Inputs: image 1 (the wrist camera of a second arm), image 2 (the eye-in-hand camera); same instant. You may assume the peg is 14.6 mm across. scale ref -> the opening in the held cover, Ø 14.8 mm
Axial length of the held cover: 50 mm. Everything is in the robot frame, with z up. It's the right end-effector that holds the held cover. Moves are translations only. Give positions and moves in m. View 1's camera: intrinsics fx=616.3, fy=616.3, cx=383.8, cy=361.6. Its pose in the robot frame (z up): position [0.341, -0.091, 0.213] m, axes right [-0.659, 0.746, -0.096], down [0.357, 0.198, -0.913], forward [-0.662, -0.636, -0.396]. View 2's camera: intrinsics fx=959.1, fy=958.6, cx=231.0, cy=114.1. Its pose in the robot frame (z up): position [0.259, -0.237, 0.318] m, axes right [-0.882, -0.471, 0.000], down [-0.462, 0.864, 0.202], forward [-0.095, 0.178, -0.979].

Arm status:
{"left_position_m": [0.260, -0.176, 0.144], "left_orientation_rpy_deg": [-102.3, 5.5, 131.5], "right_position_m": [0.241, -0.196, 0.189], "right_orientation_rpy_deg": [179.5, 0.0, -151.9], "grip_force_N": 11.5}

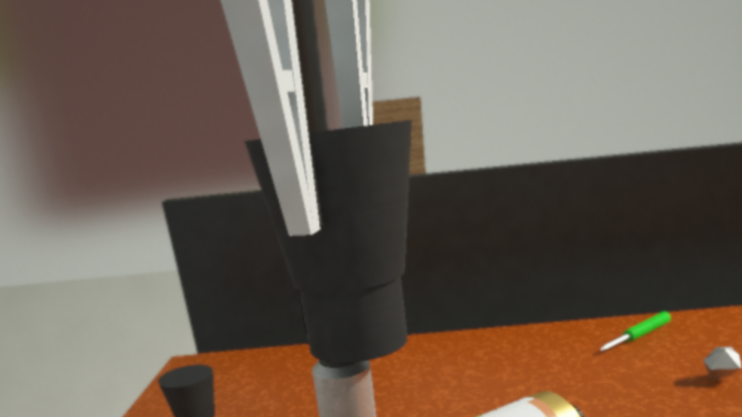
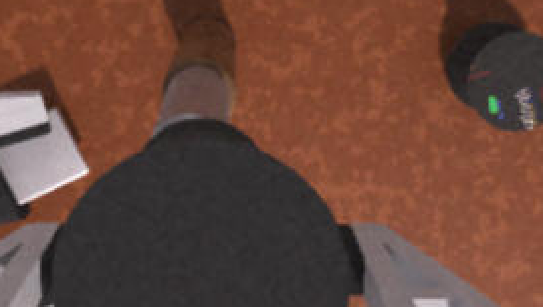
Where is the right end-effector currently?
[0.241, -0.196, 0.189]

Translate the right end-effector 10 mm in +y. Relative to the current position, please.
[0.000, 0.010, 0.000]

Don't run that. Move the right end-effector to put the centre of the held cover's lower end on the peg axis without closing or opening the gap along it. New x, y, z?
[0.245, -0.199, 0.189]
